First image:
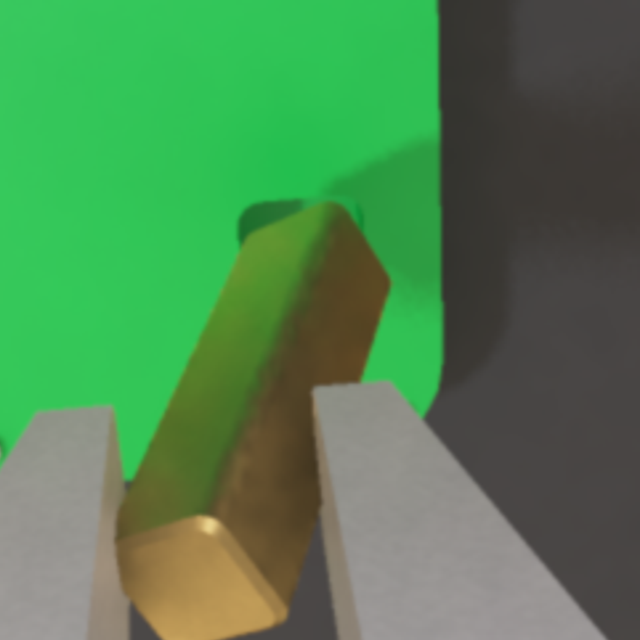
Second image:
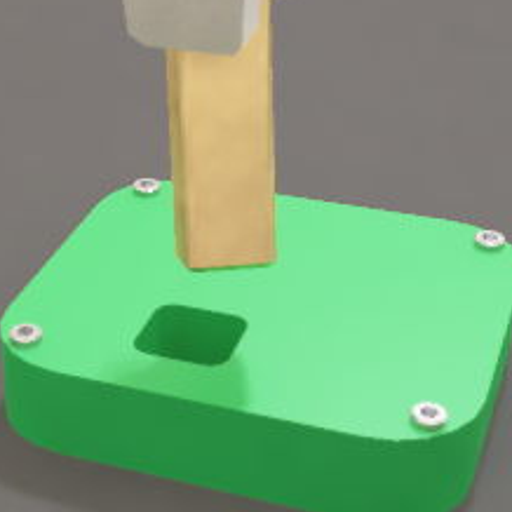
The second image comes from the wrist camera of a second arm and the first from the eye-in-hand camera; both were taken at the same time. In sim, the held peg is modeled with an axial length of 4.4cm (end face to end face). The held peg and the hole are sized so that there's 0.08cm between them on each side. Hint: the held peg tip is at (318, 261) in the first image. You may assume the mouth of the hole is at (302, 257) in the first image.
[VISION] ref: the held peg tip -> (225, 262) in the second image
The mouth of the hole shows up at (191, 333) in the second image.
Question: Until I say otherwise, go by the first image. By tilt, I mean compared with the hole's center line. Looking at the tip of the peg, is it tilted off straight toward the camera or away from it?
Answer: Toward

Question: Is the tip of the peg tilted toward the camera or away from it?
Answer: toward
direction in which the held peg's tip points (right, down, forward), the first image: [0.29, -0.62, 0.73]
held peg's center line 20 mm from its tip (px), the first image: (268, 388)

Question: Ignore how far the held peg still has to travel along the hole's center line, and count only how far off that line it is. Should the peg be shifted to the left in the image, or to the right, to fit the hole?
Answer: It should be shifted to the left.

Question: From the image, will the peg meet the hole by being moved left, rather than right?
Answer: Yes
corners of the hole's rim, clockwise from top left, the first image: (235, 204), (362, 192), (367, 308), (245, 318)
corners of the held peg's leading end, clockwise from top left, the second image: (179, 258), (257, 252), (273, 266), (191, 273)

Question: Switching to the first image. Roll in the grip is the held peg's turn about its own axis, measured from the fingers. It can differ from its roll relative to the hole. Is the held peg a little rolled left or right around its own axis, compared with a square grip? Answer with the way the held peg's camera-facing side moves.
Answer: left
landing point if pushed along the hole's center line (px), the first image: (310, 214)
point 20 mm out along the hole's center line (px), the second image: (194, 194)
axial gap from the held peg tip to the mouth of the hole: 12.0 mm
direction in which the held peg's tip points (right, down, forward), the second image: [0.07, 0.96, 0.26]
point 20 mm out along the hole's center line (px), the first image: (314, 342)
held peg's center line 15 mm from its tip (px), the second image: (220, 139)

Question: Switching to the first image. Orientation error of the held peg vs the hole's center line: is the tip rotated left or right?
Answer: right

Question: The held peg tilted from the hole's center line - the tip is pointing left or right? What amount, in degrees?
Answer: 17 deg right

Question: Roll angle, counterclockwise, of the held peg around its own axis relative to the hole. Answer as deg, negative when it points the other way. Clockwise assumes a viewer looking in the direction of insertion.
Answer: 27

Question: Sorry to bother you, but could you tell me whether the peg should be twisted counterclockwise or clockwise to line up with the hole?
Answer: Clockwise

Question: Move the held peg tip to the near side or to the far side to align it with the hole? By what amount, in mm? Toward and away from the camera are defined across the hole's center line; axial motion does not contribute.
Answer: 4.4 mm to the far side
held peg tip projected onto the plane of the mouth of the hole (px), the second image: (222, 344)

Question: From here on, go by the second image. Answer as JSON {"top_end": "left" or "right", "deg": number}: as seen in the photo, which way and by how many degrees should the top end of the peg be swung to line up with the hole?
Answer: {"top_end": "right", "deg": 4}

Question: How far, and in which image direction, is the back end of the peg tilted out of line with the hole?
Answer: 4° to the left

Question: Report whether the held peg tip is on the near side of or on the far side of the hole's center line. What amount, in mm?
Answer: 2.4 mm to the near side

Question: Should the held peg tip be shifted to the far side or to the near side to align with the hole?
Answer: far side
